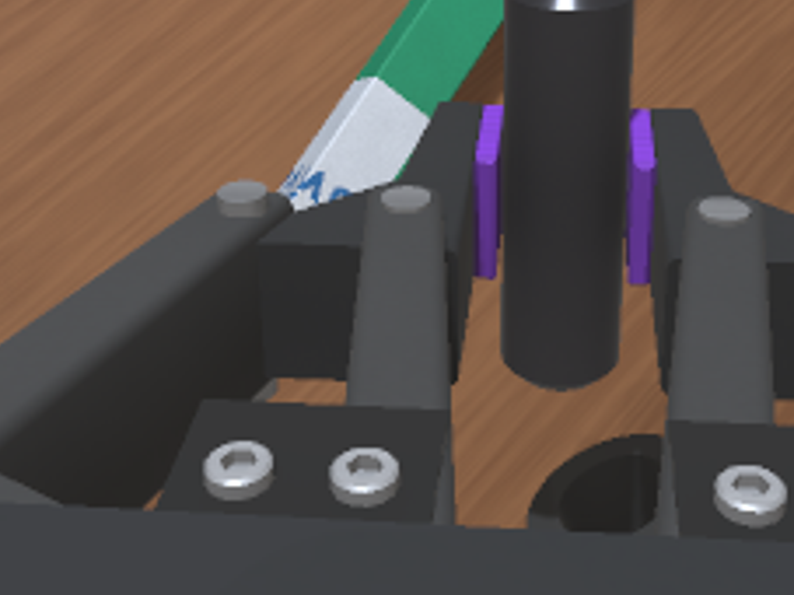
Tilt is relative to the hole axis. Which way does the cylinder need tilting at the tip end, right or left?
Right
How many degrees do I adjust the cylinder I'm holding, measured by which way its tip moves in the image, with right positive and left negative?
21°
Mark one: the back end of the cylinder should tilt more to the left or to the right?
left
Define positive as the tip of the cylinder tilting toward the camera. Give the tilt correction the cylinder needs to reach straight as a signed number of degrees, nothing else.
5
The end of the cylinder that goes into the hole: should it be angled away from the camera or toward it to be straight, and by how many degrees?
Toward the camera, 5°
